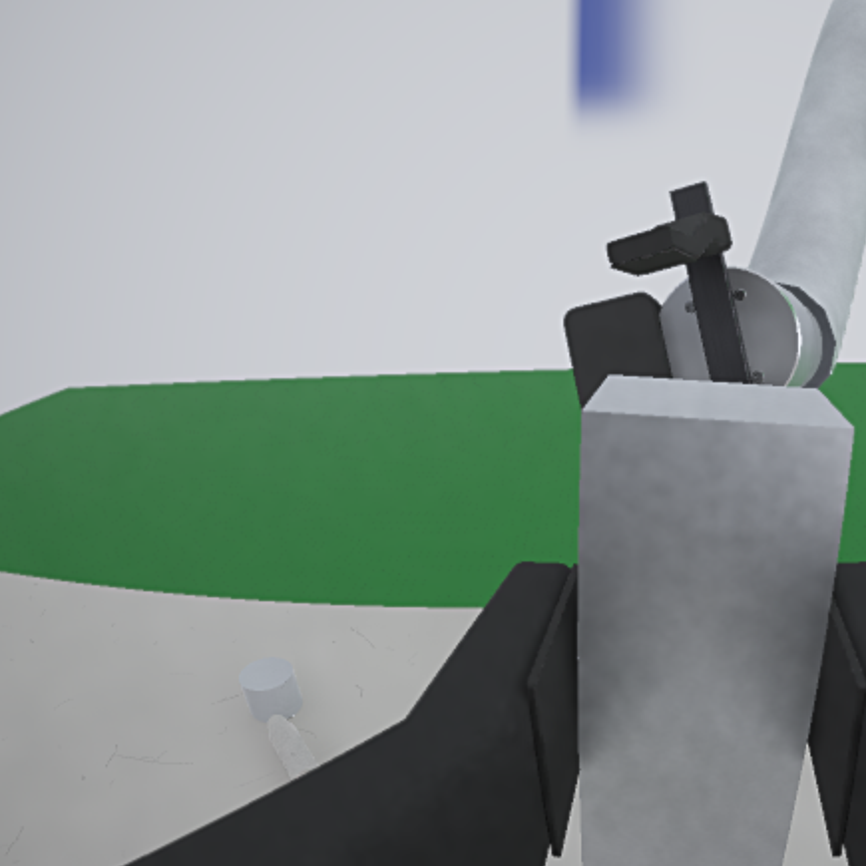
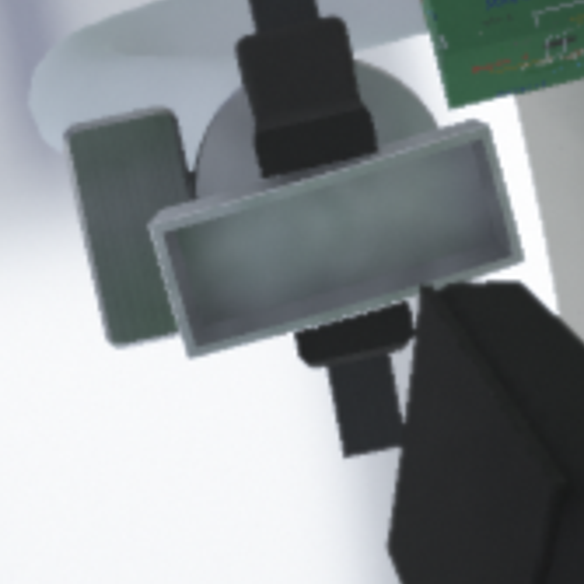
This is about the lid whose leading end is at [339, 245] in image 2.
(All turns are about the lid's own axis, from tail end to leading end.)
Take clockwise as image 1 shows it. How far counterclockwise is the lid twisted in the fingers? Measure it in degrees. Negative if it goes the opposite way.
-4
